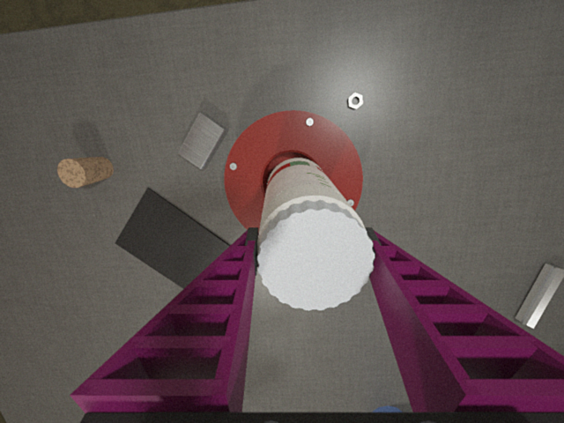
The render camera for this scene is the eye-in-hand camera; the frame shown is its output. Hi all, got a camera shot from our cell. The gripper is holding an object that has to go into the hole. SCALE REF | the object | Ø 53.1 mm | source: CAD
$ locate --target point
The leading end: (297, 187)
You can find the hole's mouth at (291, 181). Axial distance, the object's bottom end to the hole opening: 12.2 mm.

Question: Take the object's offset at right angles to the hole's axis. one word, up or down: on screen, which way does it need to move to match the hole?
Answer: up

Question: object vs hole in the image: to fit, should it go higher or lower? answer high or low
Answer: high

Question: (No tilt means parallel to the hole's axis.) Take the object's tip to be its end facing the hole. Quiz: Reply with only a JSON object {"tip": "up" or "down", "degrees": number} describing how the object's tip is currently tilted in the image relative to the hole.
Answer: {"tip": "up", "degrees": 3}

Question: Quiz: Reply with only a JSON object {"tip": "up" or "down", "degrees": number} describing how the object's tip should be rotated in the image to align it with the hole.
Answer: {"tip": "down", "degrees": 3}

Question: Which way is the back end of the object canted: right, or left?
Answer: It's canted right.

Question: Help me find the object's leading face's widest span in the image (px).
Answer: 55 px

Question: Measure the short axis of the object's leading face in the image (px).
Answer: 53 px

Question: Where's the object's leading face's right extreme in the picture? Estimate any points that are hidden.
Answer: (324, 187)

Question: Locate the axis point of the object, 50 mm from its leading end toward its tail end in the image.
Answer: (301, 205)

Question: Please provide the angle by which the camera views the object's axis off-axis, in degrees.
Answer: 15°

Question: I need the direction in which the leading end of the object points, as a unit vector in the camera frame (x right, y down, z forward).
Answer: [-0.01, -0.35, 0.94]

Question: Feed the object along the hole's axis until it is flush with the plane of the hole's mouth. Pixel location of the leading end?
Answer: (297, 184)

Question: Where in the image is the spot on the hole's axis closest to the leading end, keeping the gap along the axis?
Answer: (290, 184)
